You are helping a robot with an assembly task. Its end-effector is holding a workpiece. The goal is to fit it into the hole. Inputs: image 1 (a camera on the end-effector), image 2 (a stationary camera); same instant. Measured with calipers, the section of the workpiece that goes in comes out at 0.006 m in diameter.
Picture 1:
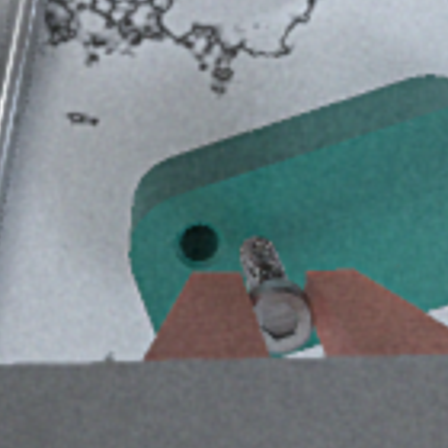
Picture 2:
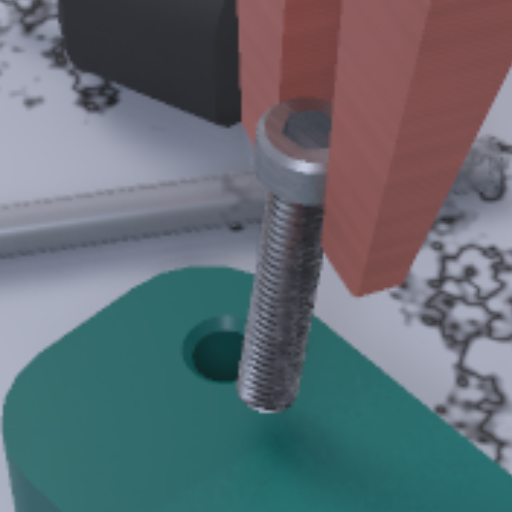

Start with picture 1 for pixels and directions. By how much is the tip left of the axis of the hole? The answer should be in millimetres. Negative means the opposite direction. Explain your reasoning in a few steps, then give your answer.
Tip at (257, 253), hole at (199, 245)
Gap along the axis ≈ 4.1 mm
Pushed straight in, it lands at (255, 243)
Its miss has a component of 55.1 px right
Scale that way ≈ 5.95 px/mm
Offset = 55.1 / 5.95 = 9.3 mm
So: -9.3
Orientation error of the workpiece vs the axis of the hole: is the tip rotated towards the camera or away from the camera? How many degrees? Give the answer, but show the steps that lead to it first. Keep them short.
Tip at (257, 253)
30 mm back along its center line: (277, 311)
If it were straight, that would be at (277, 337)
The difference has a component of 24.3 px towards the camera
At about 6.62 px/mm, that's 24.3 / 6.62 = 3.7 mm
Its rear end leans asin(3.7 / 30) = 7° that way, so its tip points away from the camera
So: Away, 7°
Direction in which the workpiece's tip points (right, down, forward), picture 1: [-0.01, -0.21, 0.98]
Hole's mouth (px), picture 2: (225, 349)
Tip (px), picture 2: (266, 391)
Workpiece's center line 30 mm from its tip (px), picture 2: (306, 165)
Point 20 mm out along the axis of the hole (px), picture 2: (222, 215)
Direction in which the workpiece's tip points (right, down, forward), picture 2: [-0.10, 0.63, 0.77]
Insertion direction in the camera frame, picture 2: [0.01, 0.59, 0.80]
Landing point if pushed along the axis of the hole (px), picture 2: (266, 417)
